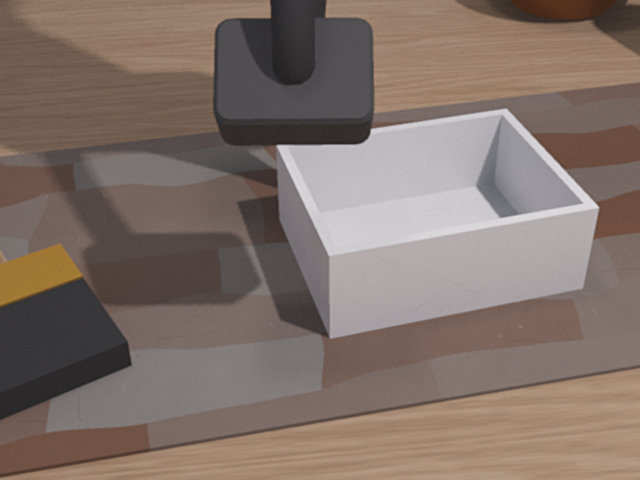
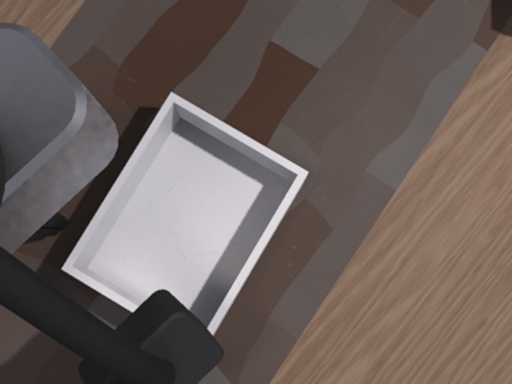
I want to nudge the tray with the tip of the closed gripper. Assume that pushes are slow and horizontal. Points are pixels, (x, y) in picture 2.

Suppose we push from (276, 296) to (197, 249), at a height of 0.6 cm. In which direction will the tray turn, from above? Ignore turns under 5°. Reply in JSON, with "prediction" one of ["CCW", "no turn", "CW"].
{"prediction": "CW"}
